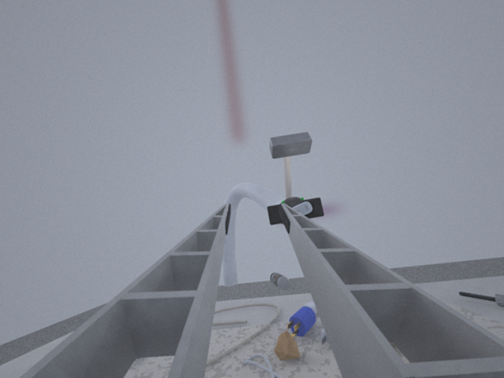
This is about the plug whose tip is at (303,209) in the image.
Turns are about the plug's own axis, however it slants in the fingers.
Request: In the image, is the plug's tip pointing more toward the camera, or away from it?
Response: toward

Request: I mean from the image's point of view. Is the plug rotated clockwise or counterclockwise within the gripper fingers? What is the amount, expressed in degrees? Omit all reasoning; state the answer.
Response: counterclockwise, 15.3°
